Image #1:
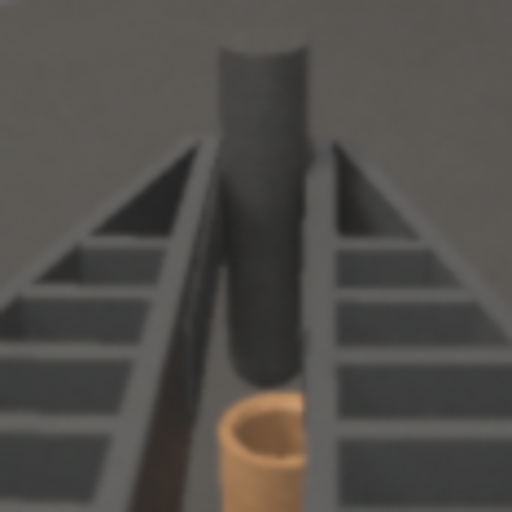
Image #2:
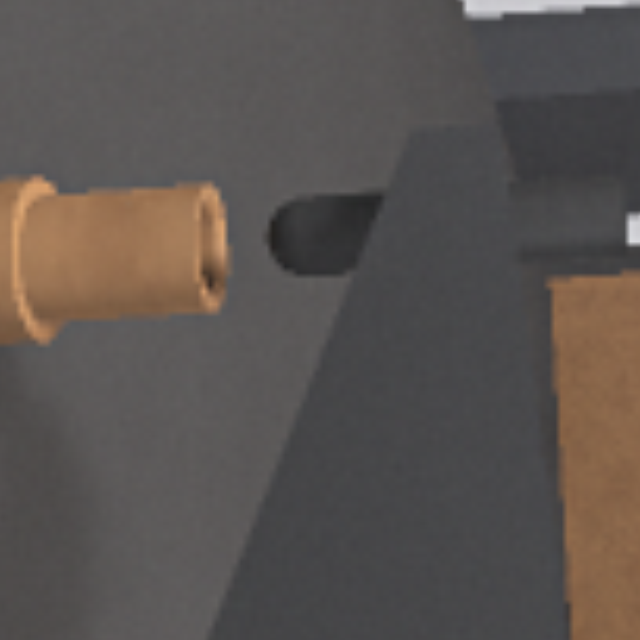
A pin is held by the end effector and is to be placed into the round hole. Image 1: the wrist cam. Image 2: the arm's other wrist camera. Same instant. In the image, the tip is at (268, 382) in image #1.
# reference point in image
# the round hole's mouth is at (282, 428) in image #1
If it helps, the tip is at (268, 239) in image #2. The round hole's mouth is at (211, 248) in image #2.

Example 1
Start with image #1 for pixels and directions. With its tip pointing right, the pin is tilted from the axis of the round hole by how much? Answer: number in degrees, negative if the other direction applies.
0

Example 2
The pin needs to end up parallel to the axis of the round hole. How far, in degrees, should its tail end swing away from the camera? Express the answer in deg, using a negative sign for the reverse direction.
0
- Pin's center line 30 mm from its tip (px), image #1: (264, 121)
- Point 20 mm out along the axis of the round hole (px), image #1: (280, 269)
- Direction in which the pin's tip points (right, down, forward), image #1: [-0.01, 0.90, 0.44]
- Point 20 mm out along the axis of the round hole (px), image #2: (393, 235)
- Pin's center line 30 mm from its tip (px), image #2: (546, 220)
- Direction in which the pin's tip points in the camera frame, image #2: [-1.00, 0.07, 0.07]
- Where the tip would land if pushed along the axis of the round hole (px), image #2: (208, 243)
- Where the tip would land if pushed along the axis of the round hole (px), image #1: (269, 432)
